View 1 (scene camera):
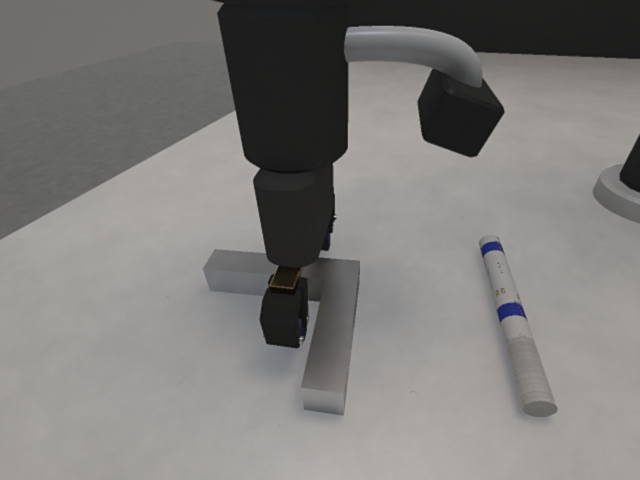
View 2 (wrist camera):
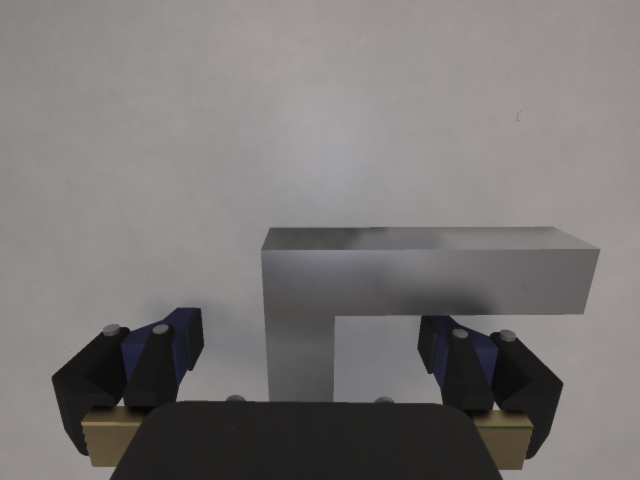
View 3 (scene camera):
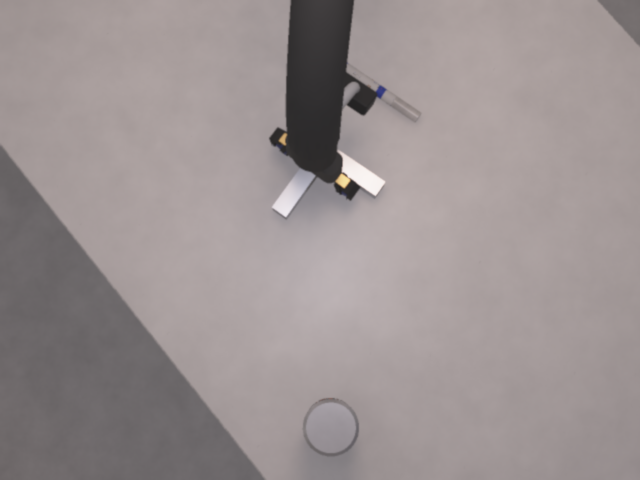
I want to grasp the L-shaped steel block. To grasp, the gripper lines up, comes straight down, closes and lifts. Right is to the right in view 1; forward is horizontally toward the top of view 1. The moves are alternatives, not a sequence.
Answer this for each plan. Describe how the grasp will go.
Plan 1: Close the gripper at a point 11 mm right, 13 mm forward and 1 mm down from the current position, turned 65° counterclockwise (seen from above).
It slips out as the fingers close.
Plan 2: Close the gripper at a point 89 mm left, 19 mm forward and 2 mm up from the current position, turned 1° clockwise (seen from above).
The fingers miss it, and close on air.
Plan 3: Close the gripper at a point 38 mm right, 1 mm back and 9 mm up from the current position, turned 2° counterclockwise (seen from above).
A finger hits the L-shaped steel block on the way in.
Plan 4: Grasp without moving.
It's held firmly, and lifts cleanly.
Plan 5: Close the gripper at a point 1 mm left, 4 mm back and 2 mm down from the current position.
It's held firmly, and lifts cleanly.
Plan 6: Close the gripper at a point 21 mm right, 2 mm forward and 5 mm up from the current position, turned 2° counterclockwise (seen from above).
A finger hits the L-shaped steel block on the way in.
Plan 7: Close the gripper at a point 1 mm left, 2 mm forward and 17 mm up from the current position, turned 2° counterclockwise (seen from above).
The fingers miss it, and close on air.
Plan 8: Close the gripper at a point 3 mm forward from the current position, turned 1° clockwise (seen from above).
It's held firmly, and lifts cleanly.
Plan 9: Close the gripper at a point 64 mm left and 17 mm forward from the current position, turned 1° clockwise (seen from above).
It swings in the fingers, since they grip too far from its center of mass.
